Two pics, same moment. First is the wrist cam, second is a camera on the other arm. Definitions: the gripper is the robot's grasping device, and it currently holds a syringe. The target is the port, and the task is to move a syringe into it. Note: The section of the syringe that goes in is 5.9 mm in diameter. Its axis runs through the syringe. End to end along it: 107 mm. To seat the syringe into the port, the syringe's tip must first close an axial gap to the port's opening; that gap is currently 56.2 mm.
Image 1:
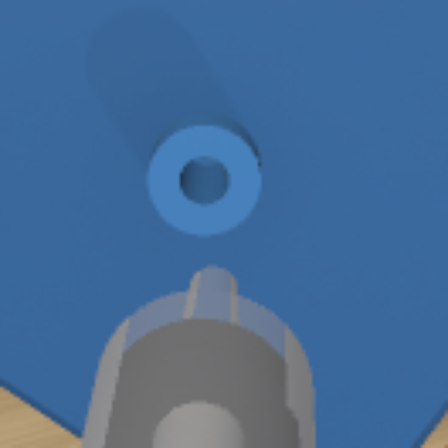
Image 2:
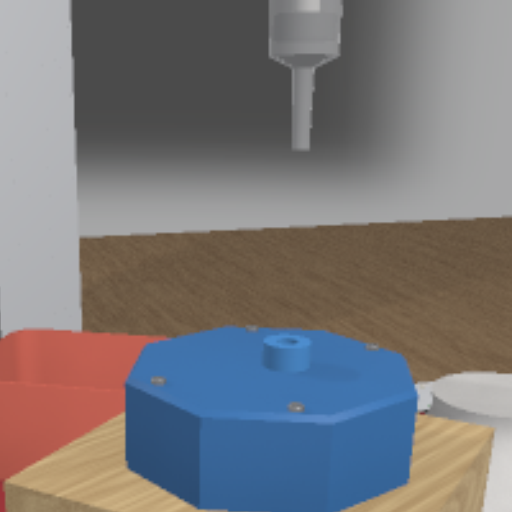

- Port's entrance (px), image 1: (204, 180)
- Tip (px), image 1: (213, 289)
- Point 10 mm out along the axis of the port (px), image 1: (203, 201)
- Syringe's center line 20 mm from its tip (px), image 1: (205, 374)
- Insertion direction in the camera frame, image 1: [0.00, -0.16, 0.99]
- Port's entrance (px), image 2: (287, 341)
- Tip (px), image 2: (300, 149)
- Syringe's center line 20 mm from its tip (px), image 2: (303, 71)
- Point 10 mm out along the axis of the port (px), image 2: (289, 309)
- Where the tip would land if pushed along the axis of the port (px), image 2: (289, 345)
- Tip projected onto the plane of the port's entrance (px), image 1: (218, 153)
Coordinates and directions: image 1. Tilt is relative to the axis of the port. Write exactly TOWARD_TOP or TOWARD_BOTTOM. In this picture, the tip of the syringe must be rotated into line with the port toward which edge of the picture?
TOWARD_BOTTOM
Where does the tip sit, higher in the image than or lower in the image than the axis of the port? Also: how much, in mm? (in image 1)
4 mm higher
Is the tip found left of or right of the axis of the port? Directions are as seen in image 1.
Right
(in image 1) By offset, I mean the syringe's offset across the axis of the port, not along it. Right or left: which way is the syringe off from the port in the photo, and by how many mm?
Right, 2 mm
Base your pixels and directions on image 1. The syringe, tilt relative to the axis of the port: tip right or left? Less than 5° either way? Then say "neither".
neither
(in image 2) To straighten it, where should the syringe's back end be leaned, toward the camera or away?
It should be leaned toward the camera.
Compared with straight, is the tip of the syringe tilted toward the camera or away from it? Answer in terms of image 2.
The tip is tilted 4° toward the camera.
